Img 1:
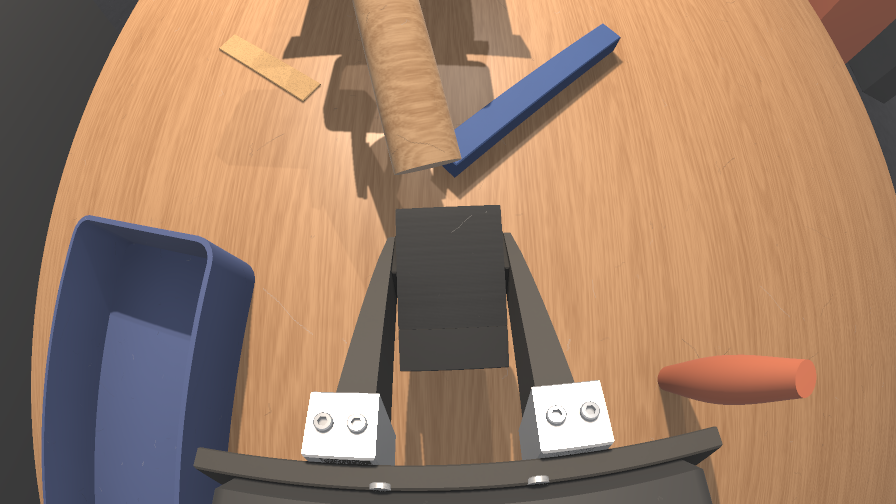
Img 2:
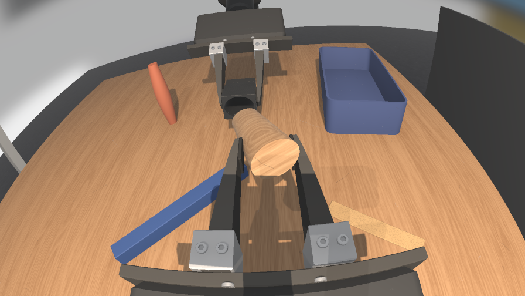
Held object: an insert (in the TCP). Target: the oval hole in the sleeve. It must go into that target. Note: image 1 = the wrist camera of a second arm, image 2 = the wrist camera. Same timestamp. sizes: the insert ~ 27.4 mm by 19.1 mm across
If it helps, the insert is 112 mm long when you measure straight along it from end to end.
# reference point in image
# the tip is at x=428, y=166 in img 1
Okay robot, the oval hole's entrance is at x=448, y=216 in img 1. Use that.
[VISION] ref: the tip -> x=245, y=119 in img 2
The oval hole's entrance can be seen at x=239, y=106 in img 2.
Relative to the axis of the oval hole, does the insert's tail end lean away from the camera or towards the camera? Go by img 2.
Towards
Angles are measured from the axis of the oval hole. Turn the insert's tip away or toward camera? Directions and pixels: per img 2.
toward
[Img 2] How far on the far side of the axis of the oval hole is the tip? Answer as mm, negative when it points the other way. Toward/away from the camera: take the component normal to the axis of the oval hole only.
+2.2
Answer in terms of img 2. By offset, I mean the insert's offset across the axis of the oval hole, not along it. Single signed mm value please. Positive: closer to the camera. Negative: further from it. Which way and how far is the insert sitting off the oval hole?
-2.2
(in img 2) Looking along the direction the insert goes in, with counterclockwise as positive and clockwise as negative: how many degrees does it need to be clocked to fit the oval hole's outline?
-22°
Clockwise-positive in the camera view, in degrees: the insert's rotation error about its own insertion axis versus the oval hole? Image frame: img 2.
-22°
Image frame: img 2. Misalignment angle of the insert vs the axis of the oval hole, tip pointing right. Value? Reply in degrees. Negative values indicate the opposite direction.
-8
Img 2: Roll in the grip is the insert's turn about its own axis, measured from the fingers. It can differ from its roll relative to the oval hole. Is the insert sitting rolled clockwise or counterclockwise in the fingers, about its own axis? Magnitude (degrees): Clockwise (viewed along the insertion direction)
Counterclockwise, 23 degrees
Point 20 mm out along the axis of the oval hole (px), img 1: x=446, y=164
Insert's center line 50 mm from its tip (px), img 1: x=398, y=47
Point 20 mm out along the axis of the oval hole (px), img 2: x=237, y=115
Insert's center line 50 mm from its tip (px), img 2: x=254, y=131
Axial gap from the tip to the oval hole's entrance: 20.8 mm
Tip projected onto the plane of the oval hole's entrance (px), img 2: x=246, y=109
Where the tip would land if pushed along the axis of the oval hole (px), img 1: x=430, y=219
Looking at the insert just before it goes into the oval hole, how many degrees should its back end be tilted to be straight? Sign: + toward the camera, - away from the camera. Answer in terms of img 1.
-17°
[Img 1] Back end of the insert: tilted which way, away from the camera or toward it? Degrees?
Toward the camera, 17°
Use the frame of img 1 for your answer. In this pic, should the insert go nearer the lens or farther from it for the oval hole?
Nearer
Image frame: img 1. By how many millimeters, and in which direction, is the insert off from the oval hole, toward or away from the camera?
3.8 mm away from the camera
